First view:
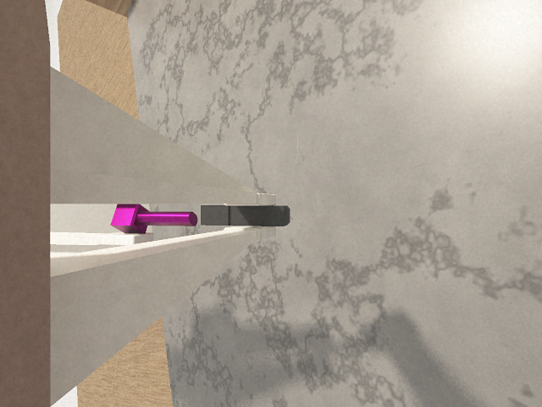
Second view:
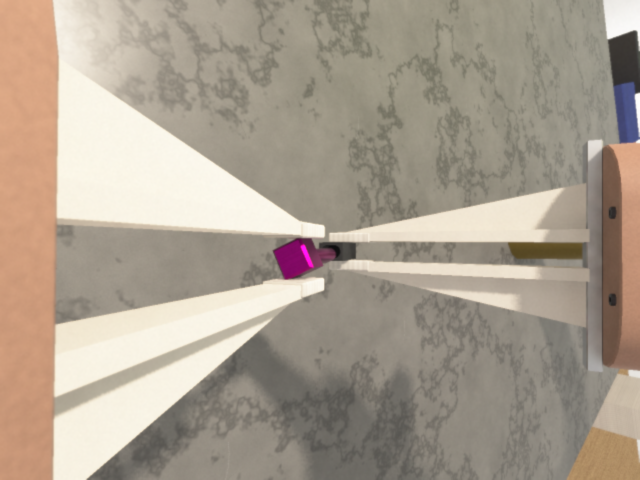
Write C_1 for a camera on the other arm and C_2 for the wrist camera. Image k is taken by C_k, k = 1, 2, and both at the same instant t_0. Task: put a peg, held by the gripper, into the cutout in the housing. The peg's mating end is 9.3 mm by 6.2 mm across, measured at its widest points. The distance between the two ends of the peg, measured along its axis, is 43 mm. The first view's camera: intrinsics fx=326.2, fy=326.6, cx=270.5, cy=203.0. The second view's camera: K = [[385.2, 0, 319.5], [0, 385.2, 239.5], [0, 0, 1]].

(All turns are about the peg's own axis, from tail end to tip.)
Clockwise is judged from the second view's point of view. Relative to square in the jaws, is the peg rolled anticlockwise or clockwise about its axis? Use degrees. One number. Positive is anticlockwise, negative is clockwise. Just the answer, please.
25
